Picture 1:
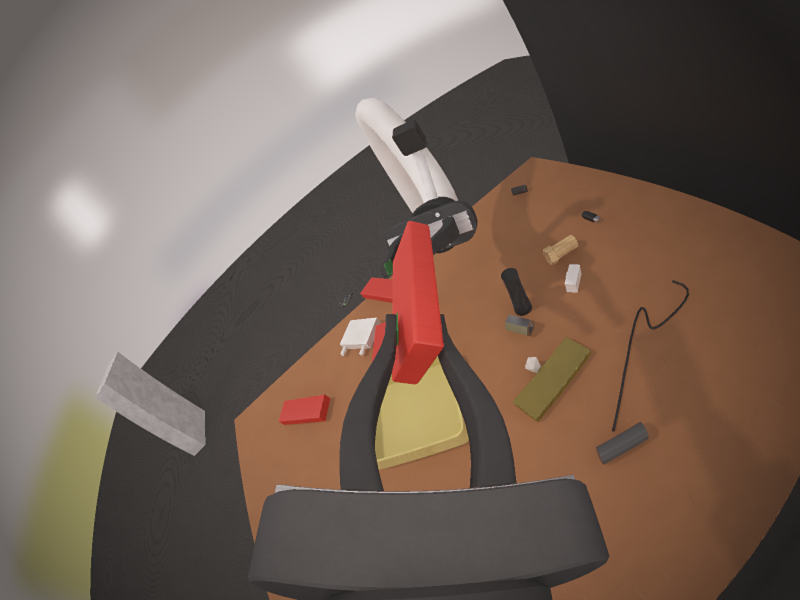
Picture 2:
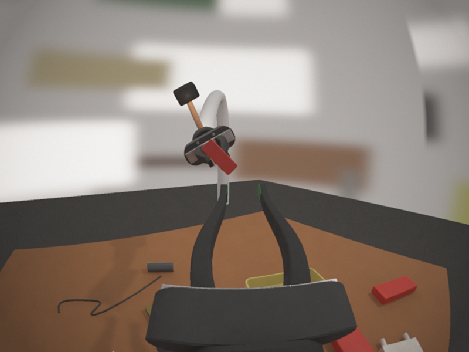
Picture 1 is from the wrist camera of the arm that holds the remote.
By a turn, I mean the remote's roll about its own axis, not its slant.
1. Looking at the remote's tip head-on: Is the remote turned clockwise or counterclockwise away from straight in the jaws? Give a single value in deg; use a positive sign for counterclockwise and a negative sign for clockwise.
15
